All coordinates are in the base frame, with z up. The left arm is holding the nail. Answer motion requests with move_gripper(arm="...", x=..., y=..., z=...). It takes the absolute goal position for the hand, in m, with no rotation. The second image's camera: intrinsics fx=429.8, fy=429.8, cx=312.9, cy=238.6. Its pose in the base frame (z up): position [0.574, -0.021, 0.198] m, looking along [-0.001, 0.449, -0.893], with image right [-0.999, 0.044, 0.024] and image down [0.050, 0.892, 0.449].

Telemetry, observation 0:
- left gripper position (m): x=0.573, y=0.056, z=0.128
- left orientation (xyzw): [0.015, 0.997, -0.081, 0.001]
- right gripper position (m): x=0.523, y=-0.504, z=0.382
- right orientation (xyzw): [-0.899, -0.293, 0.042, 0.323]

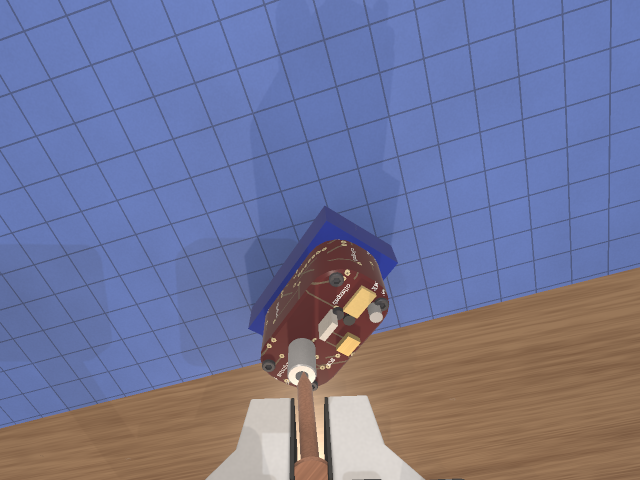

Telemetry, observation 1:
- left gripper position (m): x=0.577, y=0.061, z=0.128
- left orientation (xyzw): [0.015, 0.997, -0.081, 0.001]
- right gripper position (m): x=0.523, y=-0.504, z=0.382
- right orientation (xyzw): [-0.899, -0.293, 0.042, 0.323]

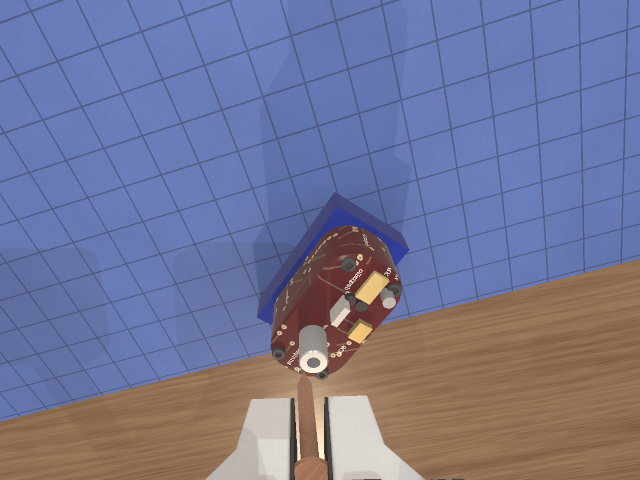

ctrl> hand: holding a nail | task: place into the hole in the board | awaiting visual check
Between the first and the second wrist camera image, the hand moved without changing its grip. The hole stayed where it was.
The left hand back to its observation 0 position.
move_gripper(arm="left", x=0.573, y=0.056, z=0.128)
